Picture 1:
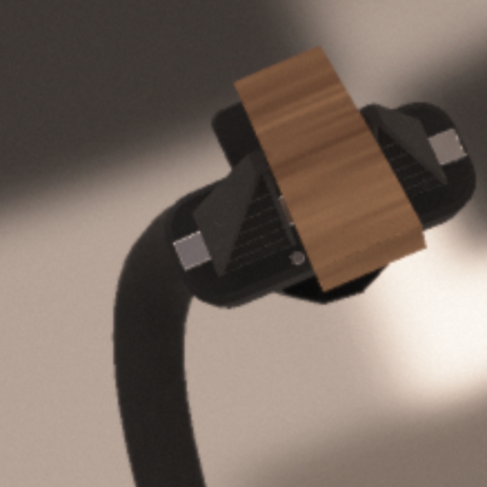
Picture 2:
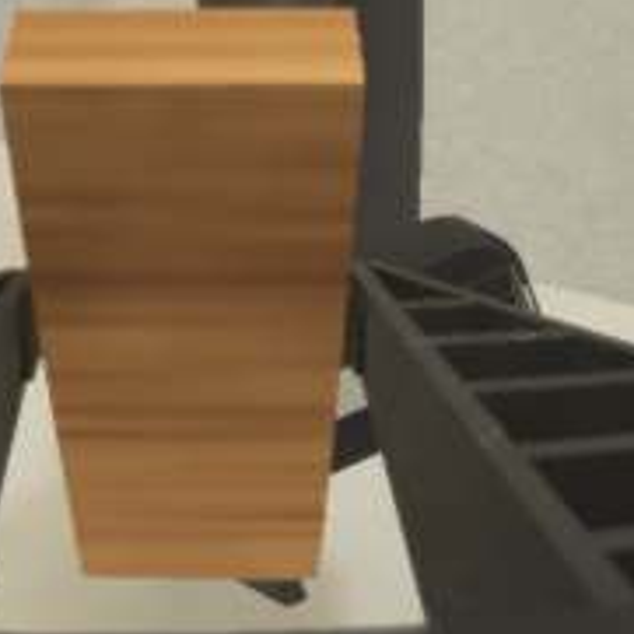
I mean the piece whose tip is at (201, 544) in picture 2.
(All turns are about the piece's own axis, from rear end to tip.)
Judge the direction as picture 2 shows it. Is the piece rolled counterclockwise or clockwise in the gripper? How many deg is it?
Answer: 2° clockwise
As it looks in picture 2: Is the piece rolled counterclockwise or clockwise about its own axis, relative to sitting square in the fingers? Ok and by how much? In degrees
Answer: 2° clockwise
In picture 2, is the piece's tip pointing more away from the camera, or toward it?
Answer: away
